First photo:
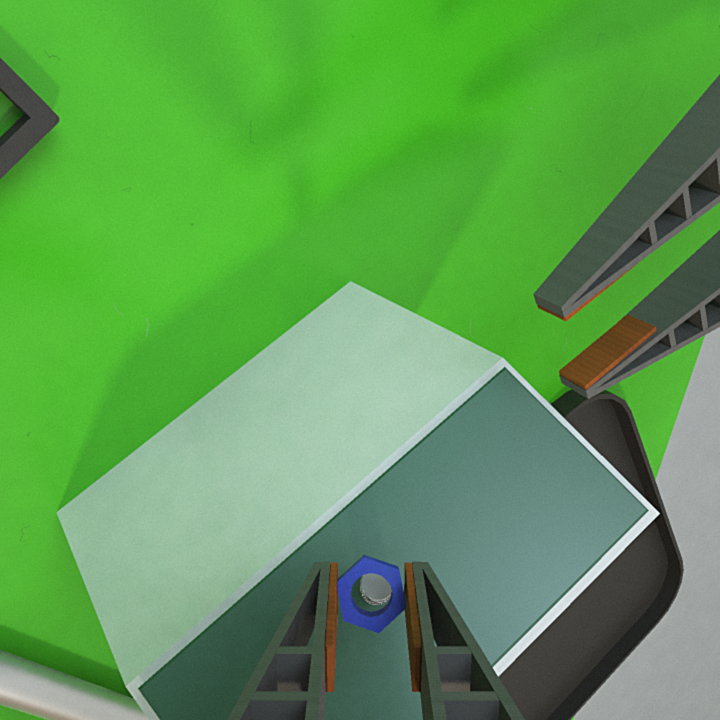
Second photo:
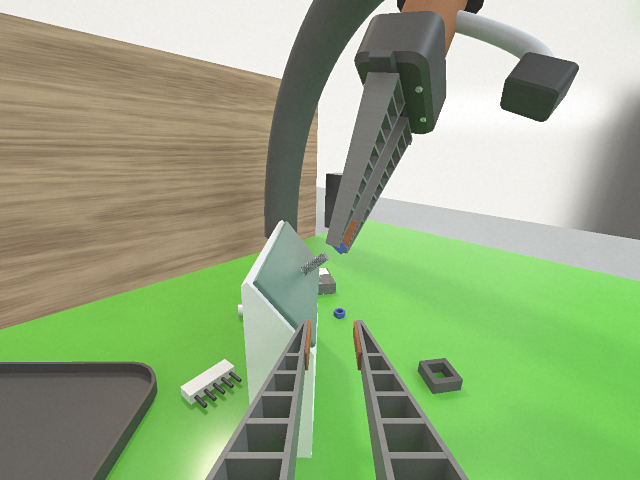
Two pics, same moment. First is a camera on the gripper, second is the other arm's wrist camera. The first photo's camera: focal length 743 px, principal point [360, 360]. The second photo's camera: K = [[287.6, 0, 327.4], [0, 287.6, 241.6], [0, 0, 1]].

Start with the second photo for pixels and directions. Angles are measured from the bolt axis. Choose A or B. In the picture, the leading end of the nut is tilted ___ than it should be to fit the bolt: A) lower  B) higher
A
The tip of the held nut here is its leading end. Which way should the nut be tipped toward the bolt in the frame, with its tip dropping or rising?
rising
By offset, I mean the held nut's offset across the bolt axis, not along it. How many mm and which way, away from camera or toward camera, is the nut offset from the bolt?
2.4 mm away from the camera.
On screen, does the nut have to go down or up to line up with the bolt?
Down
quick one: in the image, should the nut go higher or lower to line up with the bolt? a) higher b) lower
b
